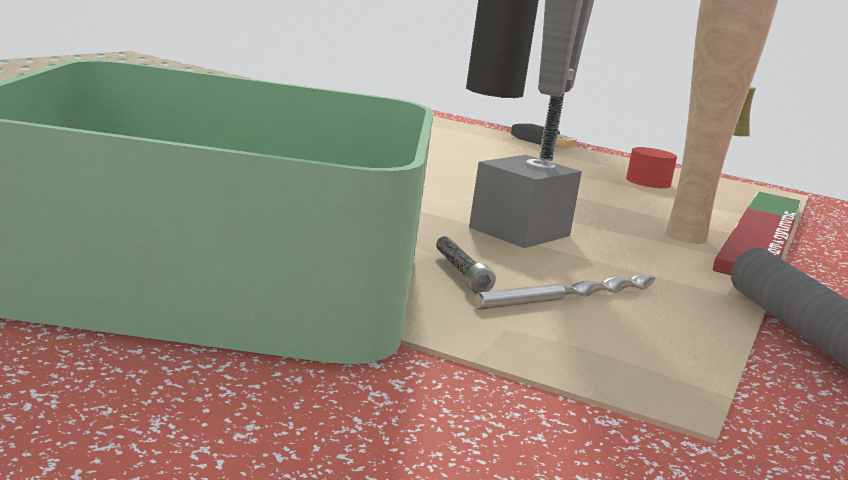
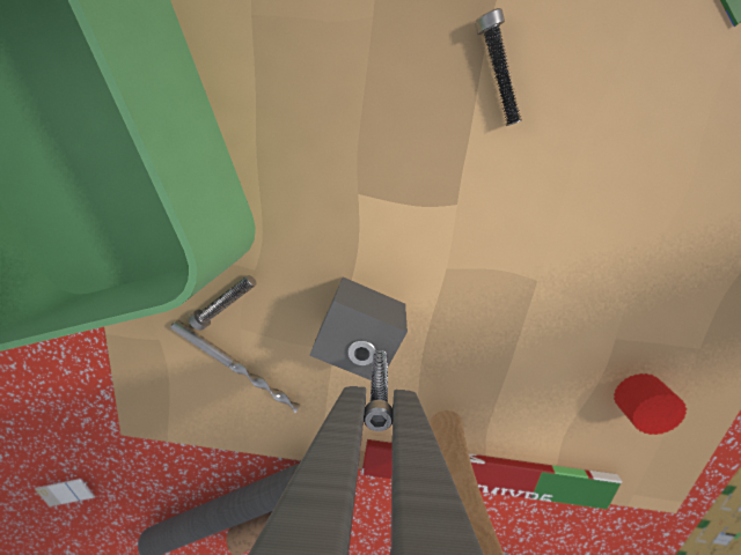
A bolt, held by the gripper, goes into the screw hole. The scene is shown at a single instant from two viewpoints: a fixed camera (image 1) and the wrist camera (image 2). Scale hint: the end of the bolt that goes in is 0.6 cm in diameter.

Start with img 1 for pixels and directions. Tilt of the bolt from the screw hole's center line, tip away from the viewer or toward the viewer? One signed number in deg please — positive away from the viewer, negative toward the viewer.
-1.0
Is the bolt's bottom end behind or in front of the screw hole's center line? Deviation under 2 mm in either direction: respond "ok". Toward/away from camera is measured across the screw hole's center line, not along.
behind
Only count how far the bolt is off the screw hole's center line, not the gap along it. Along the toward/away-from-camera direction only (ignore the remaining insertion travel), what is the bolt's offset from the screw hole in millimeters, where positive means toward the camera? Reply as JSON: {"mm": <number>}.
{"mm": -7}
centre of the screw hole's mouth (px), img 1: (540, 162)
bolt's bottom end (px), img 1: (545, 159)
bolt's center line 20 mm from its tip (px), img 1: (554, 109)
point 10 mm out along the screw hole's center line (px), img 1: (545, 137)
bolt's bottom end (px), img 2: (380, 356)
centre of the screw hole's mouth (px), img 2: (361, 354)
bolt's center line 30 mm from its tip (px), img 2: (378, 406)
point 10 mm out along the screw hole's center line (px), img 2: (359, 368)
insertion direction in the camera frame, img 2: [0.05, -0.37, 0.93]
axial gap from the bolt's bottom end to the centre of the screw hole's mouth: 0 mm
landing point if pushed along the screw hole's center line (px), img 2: (380, 355)
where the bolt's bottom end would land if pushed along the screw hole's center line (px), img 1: (545, 159)
